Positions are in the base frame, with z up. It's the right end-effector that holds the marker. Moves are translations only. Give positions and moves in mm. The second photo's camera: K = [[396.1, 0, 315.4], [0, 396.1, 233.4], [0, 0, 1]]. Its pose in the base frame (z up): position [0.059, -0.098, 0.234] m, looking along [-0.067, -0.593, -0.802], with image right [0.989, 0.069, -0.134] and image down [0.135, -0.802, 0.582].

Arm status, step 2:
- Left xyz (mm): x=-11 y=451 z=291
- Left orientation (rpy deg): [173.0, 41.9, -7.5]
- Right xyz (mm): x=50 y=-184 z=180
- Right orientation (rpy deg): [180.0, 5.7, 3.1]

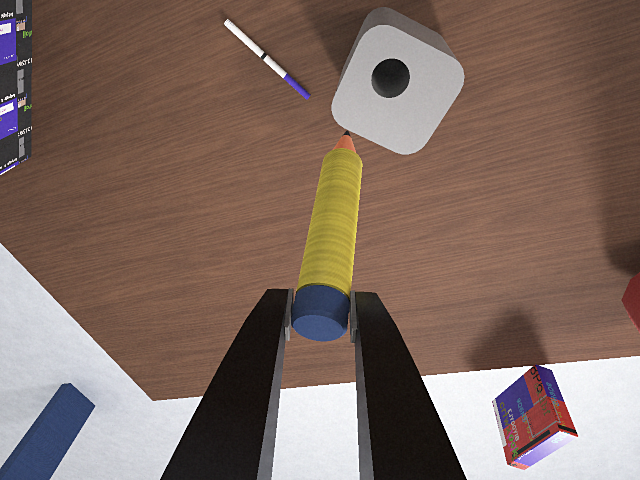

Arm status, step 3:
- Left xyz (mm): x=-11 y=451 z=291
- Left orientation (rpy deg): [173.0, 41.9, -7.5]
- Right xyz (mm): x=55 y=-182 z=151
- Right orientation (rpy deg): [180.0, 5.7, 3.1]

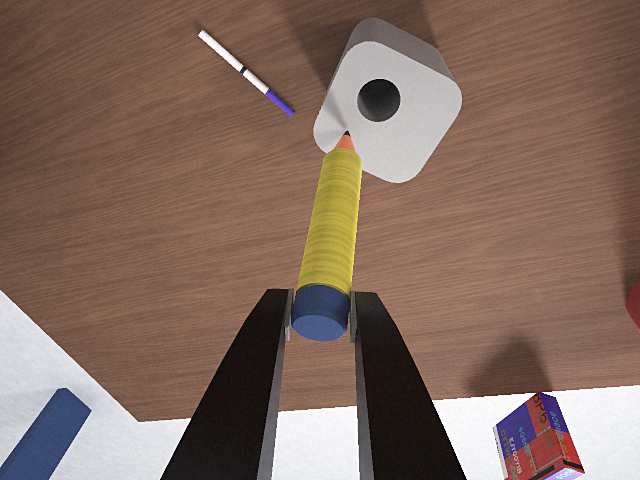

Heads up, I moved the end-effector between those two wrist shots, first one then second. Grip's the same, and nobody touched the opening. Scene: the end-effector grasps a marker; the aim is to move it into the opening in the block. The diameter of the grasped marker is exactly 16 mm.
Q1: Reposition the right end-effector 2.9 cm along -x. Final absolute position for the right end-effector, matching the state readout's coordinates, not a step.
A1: x=26 y=-182 z=151
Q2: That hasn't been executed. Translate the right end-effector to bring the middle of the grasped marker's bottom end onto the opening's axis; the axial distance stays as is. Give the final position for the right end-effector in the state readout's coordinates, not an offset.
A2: x=66 y=-167 z=151
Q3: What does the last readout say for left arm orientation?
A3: [173.0, 41.9, -7.5]
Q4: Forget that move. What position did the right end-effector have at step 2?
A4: x=50 y=-184 z=180
